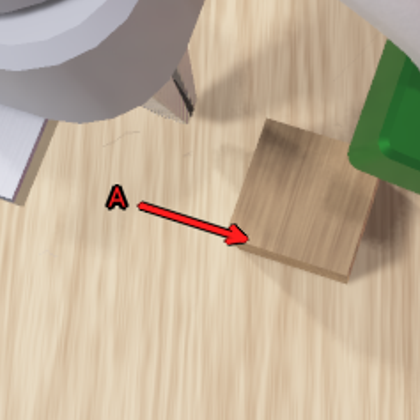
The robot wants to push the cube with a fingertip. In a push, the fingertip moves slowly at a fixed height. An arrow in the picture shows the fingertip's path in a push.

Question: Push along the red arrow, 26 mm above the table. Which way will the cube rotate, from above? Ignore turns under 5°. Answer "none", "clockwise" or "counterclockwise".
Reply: counterclockwise
